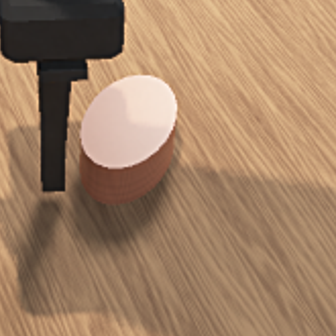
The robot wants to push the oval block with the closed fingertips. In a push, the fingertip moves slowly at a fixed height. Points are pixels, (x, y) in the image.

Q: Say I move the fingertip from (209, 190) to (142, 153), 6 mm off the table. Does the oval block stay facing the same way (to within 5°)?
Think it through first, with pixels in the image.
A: In the image, it goes mostly left.
The center of mass is at (128, 137). Projected to the push's height, it's at (128, 146).
The push's line passes through the center of mass.
Pushing left, through the center of mass, slides it with almost no turn.
Answer: Yes.
